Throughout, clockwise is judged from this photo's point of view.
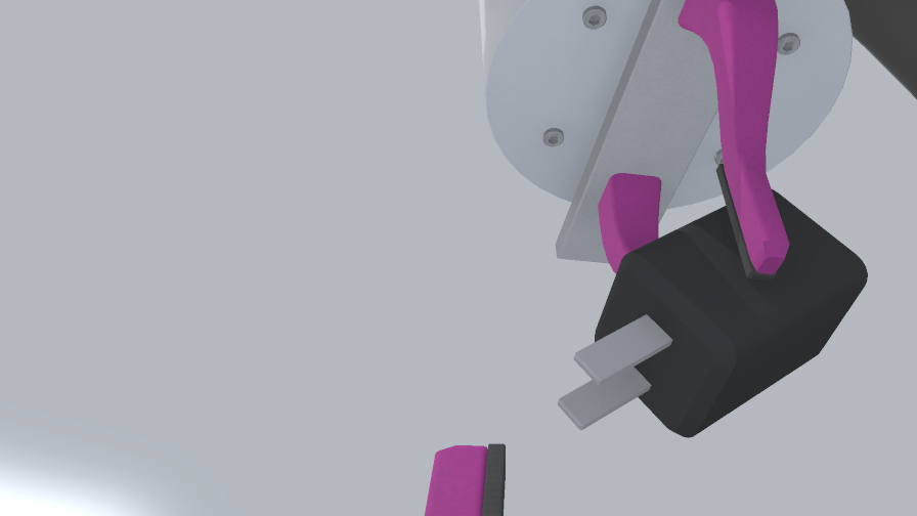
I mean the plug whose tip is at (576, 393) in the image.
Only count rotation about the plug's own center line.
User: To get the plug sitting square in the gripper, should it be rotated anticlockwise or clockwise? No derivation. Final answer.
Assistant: clockwise
